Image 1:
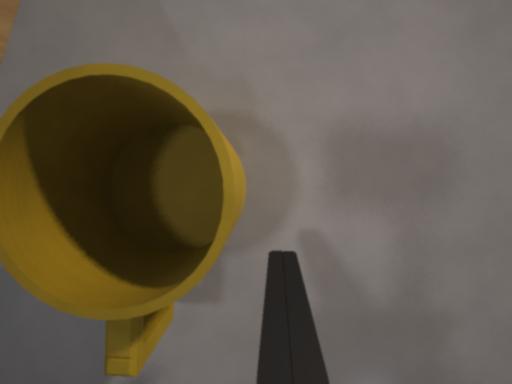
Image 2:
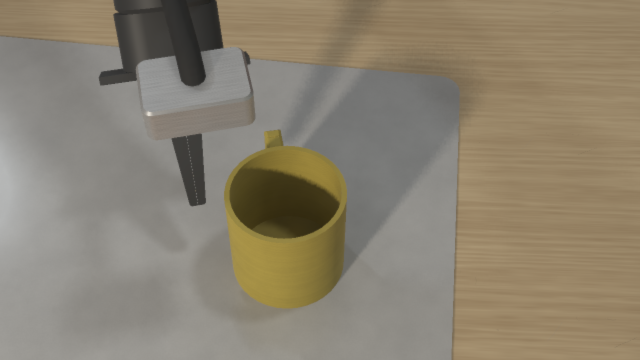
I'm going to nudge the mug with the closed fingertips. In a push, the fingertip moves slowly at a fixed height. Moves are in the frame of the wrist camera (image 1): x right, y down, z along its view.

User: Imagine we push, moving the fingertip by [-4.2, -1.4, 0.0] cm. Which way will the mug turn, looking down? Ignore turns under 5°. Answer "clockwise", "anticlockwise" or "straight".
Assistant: straight
